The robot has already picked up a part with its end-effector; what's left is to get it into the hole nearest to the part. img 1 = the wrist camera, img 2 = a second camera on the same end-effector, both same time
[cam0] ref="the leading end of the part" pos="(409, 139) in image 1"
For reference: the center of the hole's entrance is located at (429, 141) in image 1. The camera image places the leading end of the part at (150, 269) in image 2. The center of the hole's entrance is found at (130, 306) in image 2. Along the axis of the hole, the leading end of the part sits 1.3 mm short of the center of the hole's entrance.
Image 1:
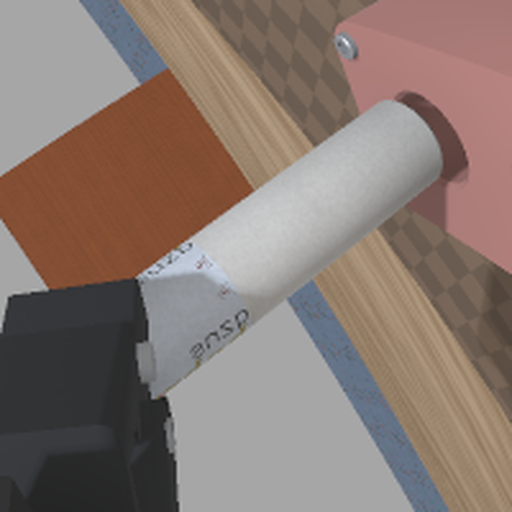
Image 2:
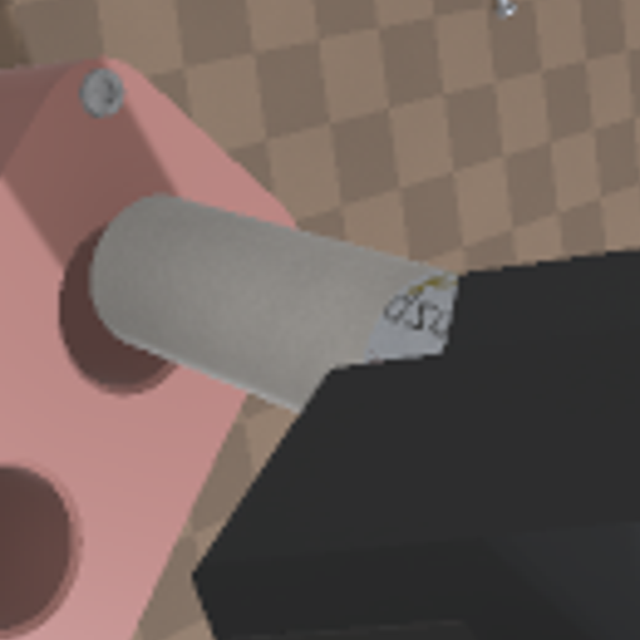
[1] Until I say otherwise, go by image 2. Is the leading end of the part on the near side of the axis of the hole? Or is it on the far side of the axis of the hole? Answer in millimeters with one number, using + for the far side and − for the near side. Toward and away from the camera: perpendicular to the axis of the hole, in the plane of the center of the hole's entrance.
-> 2
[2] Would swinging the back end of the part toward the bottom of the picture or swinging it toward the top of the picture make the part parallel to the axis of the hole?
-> up
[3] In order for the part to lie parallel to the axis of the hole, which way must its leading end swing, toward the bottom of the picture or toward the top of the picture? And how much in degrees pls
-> down, 8°
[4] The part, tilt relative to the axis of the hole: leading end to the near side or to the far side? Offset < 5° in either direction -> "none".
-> none
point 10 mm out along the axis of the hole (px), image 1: (390, 168)
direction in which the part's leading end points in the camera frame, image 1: [0.80, -0.60, 0.11]
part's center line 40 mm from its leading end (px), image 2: (373, 344)
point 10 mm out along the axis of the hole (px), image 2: (180, 312)
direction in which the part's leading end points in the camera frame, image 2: [-0.78, -0.24, 0.58]
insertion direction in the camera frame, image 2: [-0.81, -0.10, 0.57]
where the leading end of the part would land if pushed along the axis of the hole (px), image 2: (144, 268)
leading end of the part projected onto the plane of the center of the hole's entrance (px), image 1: (414, 136)
